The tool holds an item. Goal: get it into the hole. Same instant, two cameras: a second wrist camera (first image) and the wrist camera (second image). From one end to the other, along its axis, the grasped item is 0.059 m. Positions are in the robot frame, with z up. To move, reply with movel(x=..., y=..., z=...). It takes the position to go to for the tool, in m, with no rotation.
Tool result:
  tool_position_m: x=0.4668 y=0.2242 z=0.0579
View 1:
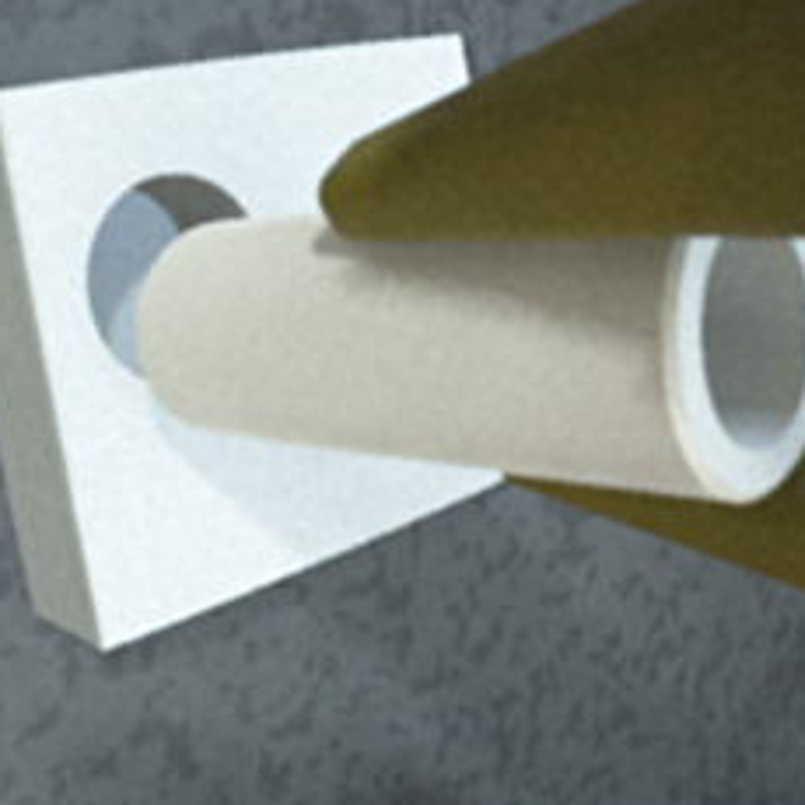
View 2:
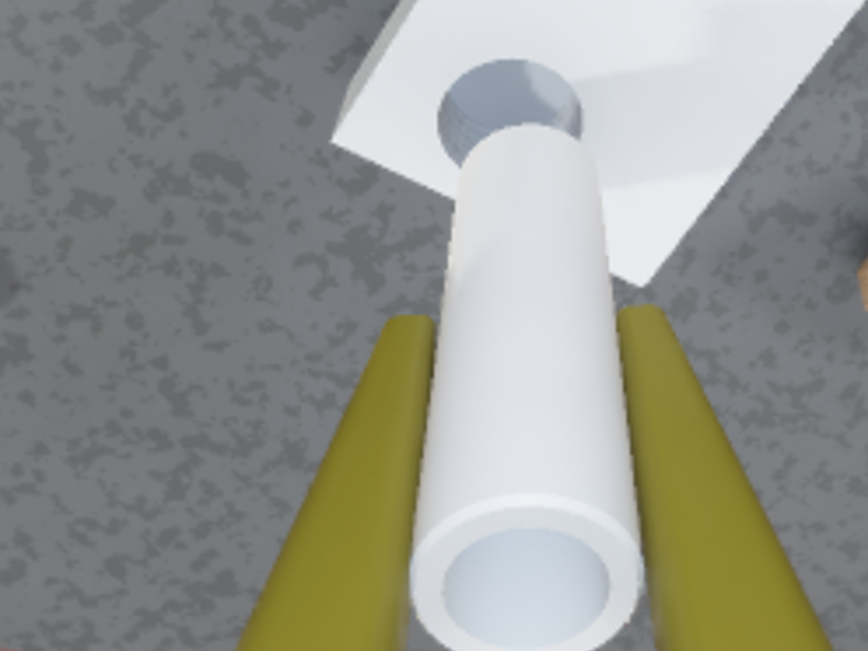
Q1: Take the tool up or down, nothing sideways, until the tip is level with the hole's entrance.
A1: movel(x=0.4668, y=0.2242, z=0.0475)

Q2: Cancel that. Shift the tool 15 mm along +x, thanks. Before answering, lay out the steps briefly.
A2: Now at x=0.4668 y=0.2242 z=0.0579
Move by x=0.0150 y=0.0000 z=0.0000
x: 0.4668 + 0.0150 = 0.4818
y: 0.2242 + 0.0000 = 0.2242
z: 0.0579 + 0.0000 = 0.0579
Answer: movel(x=0.4818, y=0.2242, z=0.0579)
